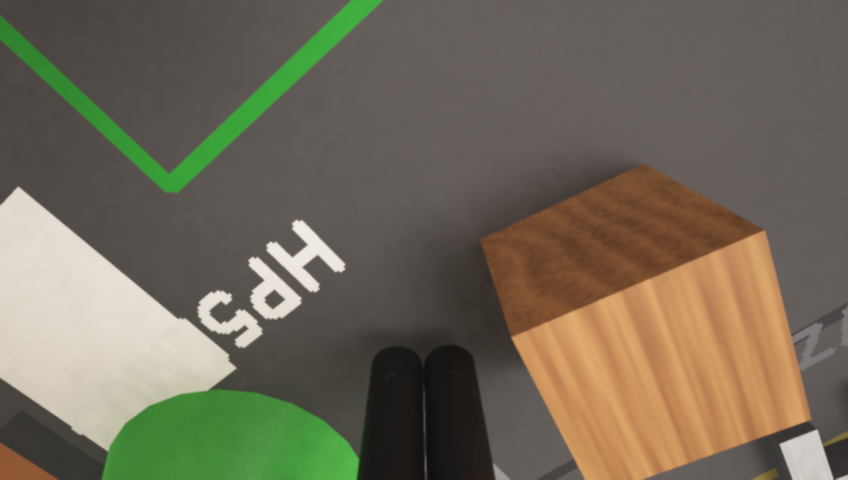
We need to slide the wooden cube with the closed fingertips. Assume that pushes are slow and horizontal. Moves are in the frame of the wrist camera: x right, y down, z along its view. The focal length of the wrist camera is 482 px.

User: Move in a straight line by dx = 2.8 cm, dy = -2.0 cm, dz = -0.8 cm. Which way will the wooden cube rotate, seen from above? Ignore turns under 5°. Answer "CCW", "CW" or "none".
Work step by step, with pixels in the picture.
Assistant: The push goes from (423, 377) to (568, 284).
In the picture, it goes mostly right.
The center of mass is at (621, 316). Projected to the push's height, it's at (601, 289).
The push's line passes above the center of mass.
Pushing right, above the center of mass, turns it clockwise.
Answer: CW
